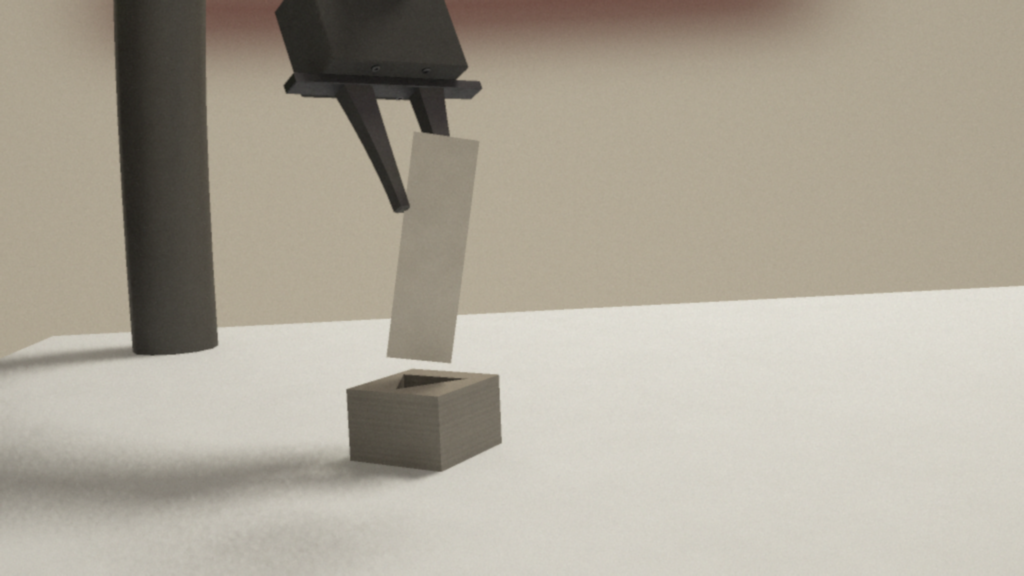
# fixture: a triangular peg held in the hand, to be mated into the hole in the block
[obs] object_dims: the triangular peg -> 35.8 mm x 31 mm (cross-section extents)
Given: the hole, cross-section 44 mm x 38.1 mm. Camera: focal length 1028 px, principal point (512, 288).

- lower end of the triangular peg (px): (416, 357)
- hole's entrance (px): (422, 380)
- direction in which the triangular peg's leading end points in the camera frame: [-0.13, 0.99, 0.08]

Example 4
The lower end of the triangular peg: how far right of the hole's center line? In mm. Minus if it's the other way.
-2.6

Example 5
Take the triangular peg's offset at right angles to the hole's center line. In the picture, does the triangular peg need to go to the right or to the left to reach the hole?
It needs to go to the right.
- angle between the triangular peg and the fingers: 32 degrees

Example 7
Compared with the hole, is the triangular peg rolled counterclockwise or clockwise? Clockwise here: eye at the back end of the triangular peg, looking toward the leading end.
clockwise

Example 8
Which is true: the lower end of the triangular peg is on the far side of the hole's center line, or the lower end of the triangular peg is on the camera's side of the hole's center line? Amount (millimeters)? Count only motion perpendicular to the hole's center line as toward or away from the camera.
Unclear from this view: probably between 5.0 mm to the camera's side and 8.0 mm to the far side. I'd look again from closer, or from another side.
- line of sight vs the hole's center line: 79 degrees
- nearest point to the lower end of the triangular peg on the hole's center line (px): (421, 356)
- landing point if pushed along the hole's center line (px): (417, 381)
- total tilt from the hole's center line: 10 degrees
